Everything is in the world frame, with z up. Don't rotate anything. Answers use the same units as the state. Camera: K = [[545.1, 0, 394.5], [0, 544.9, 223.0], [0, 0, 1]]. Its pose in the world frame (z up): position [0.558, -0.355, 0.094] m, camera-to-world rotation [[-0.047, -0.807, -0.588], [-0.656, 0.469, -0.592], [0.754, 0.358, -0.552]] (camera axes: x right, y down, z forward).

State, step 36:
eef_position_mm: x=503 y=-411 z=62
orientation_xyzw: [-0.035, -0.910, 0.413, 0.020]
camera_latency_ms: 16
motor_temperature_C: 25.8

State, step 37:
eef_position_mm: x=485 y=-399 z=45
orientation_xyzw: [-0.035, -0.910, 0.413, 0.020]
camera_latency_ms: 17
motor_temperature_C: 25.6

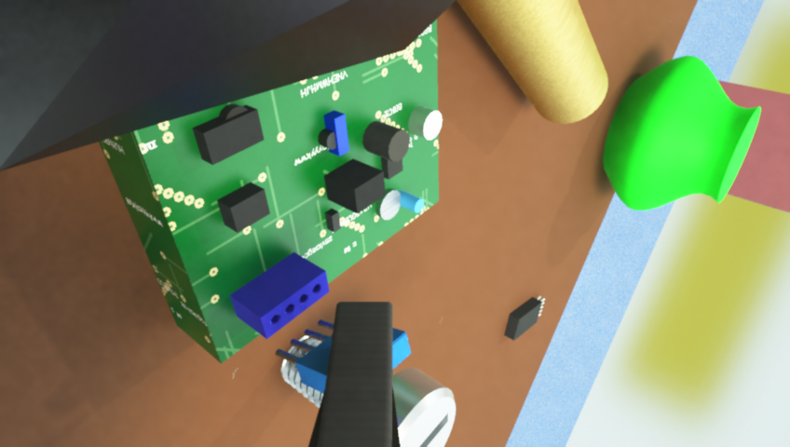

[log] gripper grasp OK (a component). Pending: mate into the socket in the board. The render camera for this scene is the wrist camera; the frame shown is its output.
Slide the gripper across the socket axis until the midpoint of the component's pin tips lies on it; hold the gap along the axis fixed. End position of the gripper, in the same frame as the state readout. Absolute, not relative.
x=489 y=-402 z=45
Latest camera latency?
17 ms
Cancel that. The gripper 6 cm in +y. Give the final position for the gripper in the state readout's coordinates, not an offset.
x=485 y=-339 z=45
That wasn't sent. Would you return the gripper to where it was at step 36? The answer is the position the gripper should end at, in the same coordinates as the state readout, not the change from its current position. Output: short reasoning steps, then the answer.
Now at x=485 y=-399 z=45
Move by x=18 y=-12 z=17
x: 485 + 18 = 503
y: -399 - 12 = -411
z: 45 + 17 = 62
=> x=503 y=-411 z=62
